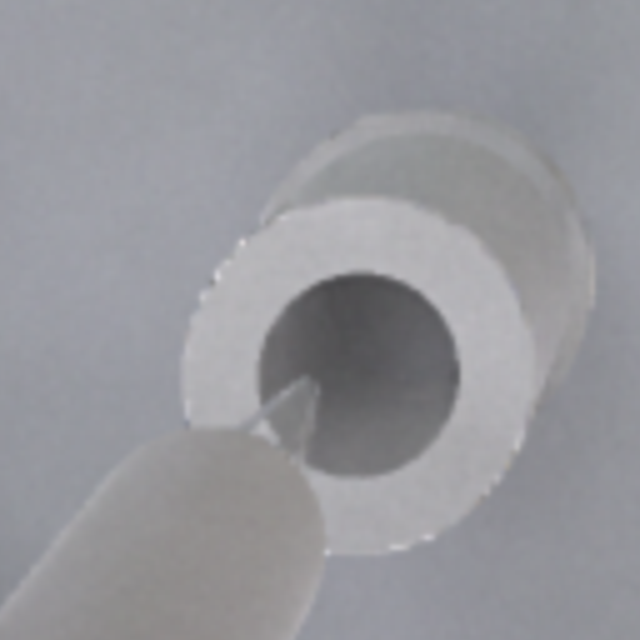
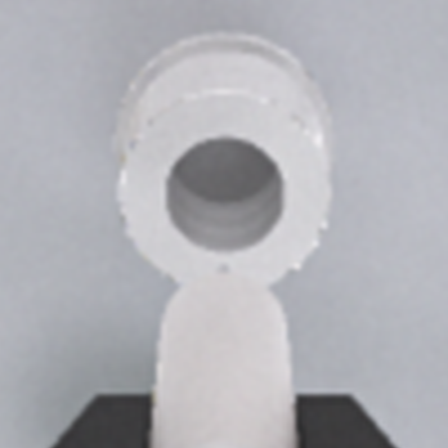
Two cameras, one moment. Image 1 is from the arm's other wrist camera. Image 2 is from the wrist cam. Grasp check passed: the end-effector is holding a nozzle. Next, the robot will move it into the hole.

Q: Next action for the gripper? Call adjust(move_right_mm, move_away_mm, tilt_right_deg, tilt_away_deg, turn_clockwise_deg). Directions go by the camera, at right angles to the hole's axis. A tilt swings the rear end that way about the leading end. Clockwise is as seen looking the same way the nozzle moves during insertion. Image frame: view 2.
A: adjust(0.3, -5.2, 0, 3, 0)
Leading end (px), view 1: (306, 389)
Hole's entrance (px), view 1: (358, 375)
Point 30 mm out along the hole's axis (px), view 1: (252, 532)
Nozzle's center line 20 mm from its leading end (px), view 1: (224, 517)
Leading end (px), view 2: (223, 271)
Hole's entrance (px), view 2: (225, 196)
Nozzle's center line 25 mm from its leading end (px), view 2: (223, 335)
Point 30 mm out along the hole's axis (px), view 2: (226, 270)
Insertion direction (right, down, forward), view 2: [0.00, -0.47, 0.88]
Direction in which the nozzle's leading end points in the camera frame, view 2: [0.00, -0.43, 0.90]
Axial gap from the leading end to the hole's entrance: 17.1 mm
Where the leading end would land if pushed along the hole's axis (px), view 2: (223, 229)
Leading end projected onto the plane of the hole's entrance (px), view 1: (361, 315)
